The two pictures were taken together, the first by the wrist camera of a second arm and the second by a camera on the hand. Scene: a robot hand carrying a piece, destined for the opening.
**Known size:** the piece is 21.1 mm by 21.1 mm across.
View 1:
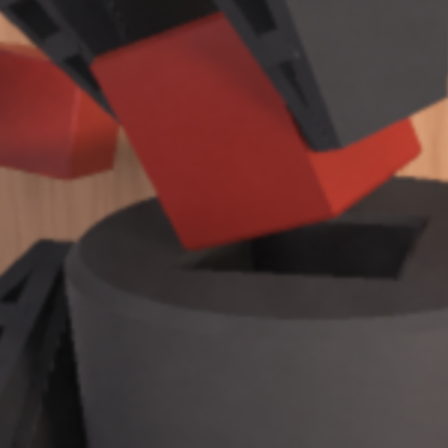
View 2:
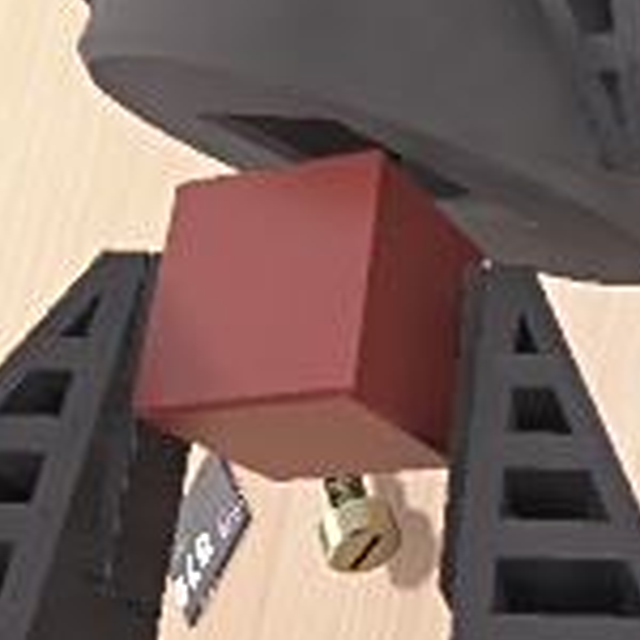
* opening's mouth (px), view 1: (314,239)
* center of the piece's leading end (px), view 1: (312,201)
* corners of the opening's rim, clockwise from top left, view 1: (182,265), (248,209), (421,218), (392,276)
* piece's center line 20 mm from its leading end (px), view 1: (237,38)
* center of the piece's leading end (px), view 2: (339,214)
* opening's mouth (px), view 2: (363,169)
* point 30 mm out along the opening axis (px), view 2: (252,469)
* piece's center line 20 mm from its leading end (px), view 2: (311,413)
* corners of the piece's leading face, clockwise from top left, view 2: (188,180), (380,148), (477,245), (305,269)
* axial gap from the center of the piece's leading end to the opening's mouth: 5 mm
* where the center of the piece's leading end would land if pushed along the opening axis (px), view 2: (357,166)
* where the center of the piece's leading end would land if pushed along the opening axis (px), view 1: (313,241)

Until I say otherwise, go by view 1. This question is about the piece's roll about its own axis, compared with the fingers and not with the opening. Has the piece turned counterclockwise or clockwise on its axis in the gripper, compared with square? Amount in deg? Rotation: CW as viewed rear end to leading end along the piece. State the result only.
counterclockwise, 21°

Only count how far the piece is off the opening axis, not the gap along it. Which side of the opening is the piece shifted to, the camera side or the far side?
The camera side, 1 mm.

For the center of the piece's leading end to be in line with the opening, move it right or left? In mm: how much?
0 mm

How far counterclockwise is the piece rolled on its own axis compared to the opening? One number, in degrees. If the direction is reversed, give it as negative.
-20

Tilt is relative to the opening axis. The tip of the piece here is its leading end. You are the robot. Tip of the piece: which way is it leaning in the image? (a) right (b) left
a

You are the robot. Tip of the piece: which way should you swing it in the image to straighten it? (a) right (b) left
b

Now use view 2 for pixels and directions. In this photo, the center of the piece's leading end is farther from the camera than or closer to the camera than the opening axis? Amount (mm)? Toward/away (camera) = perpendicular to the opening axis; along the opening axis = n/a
0 mm

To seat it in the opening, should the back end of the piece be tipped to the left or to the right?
left

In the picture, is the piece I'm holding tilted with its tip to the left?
Yes
